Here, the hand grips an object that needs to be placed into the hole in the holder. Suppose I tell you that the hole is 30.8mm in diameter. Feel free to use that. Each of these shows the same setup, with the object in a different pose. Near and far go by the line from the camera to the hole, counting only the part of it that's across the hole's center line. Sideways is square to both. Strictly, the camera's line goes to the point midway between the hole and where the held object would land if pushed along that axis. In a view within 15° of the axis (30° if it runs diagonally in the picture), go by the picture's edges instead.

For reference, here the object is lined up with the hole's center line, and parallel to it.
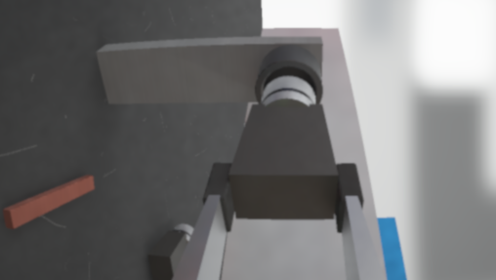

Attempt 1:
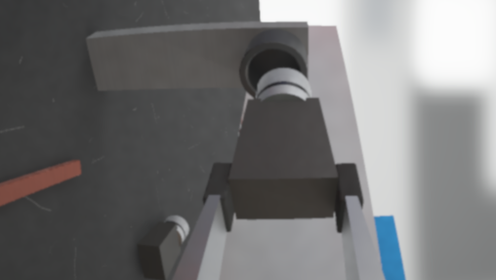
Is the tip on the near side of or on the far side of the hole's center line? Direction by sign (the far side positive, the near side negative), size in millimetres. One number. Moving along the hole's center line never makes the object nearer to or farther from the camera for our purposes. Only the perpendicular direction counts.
+3
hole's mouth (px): (273, 74)
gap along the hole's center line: 13 mm

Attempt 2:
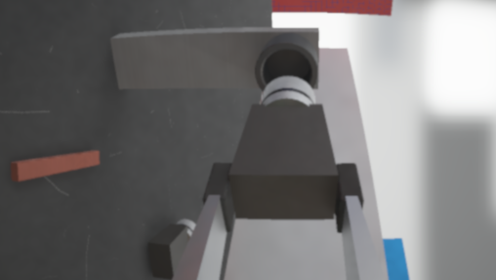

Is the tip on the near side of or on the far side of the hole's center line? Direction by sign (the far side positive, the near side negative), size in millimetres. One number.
+5
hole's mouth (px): (286, 73)
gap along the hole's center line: 28 mm

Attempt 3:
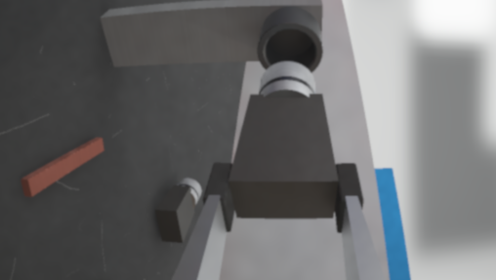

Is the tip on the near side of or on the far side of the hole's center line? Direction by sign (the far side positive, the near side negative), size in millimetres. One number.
+4
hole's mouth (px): (290, 52)
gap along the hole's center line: 29 mm

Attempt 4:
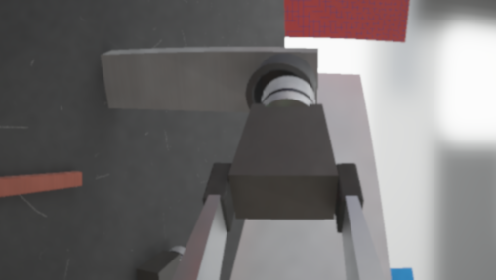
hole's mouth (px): (279, 96)
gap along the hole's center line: 4 mm

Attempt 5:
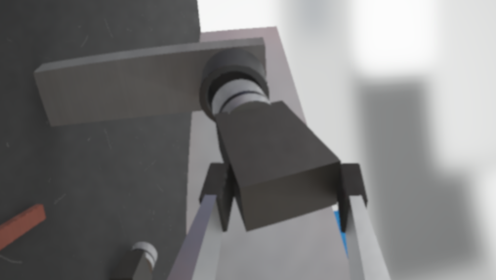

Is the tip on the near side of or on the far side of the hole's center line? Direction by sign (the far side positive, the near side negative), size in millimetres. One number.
+1
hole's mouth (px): (234, 97)
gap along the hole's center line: 5 mm

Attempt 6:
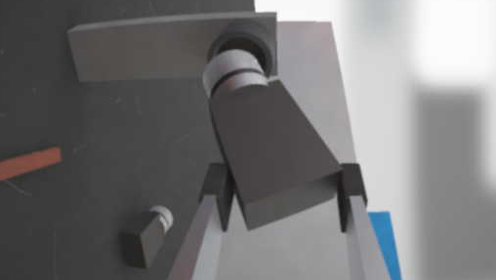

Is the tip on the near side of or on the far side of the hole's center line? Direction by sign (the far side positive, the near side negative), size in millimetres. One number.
-6
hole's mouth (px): (239, 62)
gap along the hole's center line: 29 mm

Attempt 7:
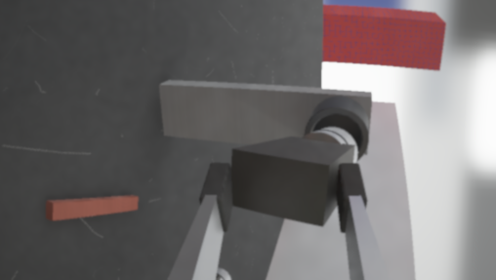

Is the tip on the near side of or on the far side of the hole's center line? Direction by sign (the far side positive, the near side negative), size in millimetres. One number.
+3
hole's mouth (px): (336, 138)
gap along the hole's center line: 14 mm
